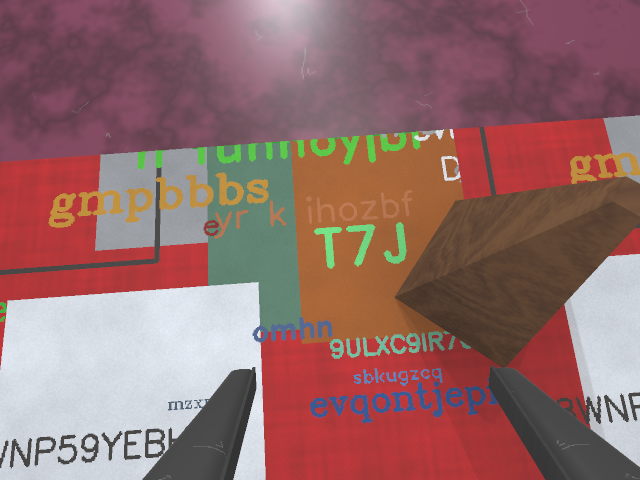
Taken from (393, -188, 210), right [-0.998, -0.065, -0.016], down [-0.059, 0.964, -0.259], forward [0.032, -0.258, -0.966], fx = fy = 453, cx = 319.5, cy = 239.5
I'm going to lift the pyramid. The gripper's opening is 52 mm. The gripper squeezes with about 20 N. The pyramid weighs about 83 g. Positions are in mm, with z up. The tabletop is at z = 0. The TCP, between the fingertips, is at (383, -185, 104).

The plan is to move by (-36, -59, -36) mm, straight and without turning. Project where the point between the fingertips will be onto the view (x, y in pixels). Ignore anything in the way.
(476, 195)

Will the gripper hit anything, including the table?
Yes.

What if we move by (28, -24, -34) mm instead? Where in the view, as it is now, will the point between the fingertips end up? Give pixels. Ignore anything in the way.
(273, 285)

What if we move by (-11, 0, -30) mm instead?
(401, 376)
